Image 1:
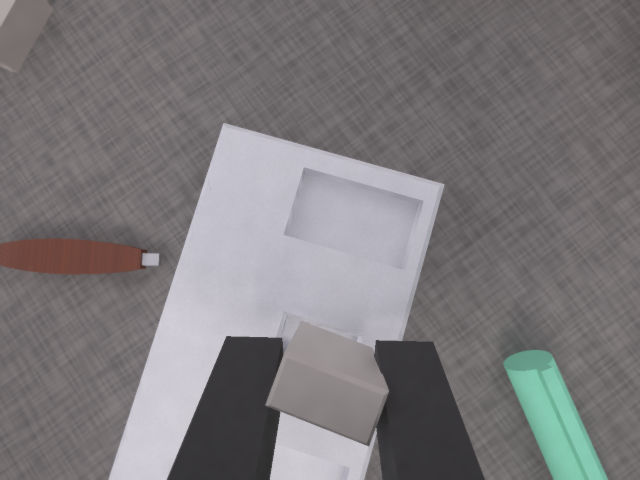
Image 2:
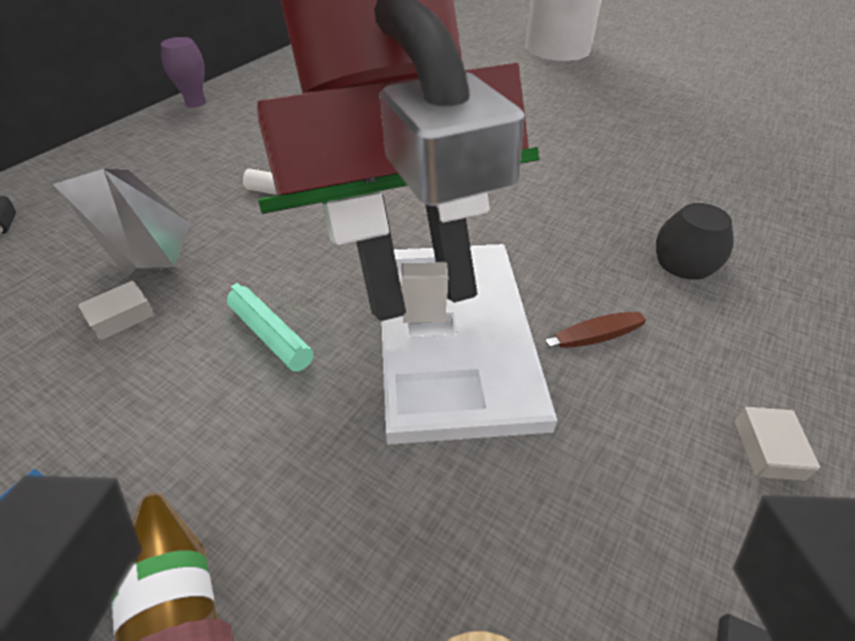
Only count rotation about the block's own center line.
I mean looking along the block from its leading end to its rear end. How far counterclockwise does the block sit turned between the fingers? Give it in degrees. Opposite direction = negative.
19
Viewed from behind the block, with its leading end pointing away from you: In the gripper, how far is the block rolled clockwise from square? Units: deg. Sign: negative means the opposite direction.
19
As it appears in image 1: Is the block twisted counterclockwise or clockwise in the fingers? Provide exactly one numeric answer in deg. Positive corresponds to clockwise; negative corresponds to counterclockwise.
19
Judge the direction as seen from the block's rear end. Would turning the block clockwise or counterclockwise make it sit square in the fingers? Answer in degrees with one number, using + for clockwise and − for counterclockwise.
-19
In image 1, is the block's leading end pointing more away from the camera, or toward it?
away
